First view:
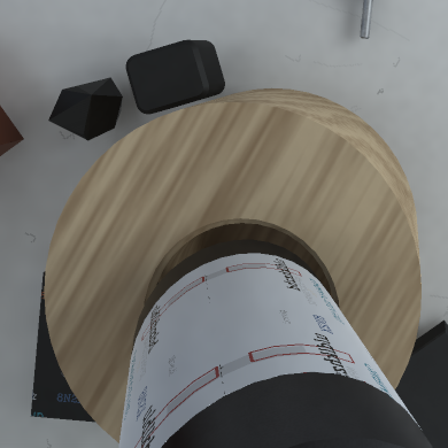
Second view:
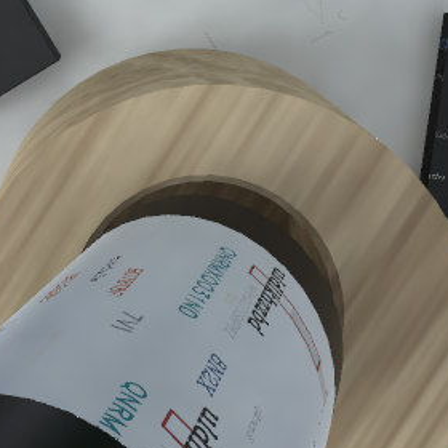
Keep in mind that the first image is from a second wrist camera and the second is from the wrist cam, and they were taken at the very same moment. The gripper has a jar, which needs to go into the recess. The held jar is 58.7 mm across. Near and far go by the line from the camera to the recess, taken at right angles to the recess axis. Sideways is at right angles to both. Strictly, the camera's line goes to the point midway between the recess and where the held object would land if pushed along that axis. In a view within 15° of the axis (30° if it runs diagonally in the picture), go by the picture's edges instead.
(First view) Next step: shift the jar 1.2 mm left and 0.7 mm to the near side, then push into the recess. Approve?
No. Tilt the jar's back end 16 degrees left and 12 degrees to the far side, pivoting on its leading end. Then make that move, and guide it straight in.
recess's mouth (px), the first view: [241, 317]
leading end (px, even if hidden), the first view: [235, 334]
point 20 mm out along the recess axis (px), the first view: [224, 346]
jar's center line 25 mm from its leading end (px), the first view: [244, 371]
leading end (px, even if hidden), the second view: [207, 325]
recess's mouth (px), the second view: [205, 313]
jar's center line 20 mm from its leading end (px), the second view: [182, 367]
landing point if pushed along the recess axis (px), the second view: [203, 307]
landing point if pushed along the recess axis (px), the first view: [243, 321]
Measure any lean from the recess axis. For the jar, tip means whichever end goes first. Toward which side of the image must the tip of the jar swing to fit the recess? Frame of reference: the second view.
Left
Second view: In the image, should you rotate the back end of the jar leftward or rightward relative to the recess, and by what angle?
Rightward, 20°
